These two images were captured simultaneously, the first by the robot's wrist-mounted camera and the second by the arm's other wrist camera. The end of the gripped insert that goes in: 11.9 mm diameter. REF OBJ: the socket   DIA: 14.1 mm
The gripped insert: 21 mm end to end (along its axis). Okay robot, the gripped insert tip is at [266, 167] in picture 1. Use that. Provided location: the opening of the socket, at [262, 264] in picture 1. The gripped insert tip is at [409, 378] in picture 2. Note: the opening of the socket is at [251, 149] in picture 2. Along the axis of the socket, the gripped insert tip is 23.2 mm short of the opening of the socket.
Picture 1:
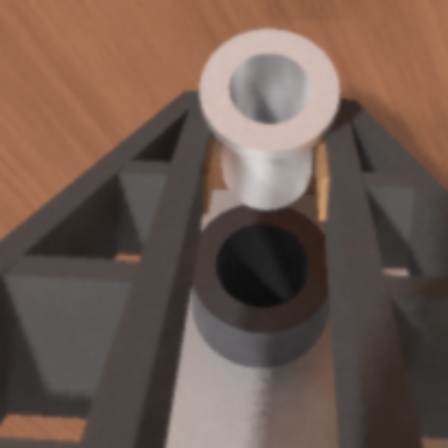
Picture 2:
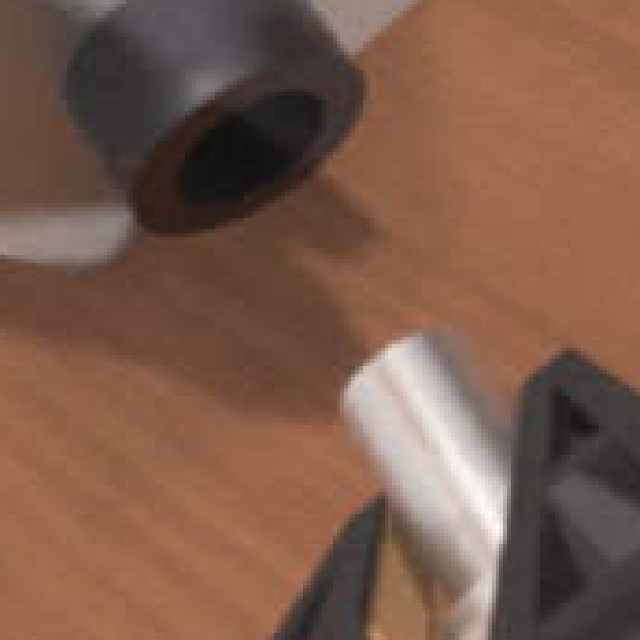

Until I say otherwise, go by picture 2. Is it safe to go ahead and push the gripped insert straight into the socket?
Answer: No. Tilt the gripped insert's rear end 2.3° to the right and 10.1° further from the camera, pivoting on its tip. Shift the gripped insert 1 mm nearer to the camera. Then guide it straight in.
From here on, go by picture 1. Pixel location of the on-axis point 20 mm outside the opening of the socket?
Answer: [266, 188]
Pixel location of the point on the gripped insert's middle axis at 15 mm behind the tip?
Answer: [268, 114]
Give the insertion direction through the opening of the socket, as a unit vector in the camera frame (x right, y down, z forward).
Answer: [-0.02, 0.71, 0.70]
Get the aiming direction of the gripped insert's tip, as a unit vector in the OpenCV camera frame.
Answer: [-0.01, 0.57, 0.82]
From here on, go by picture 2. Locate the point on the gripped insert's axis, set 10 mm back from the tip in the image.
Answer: [472, 481]
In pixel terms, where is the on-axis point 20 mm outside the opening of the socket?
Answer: [381, 344]
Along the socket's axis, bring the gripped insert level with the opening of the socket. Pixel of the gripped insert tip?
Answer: [258, 152]
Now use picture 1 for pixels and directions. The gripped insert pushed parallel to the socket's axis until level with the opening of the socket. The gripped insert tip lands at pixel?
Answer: [262, 256]
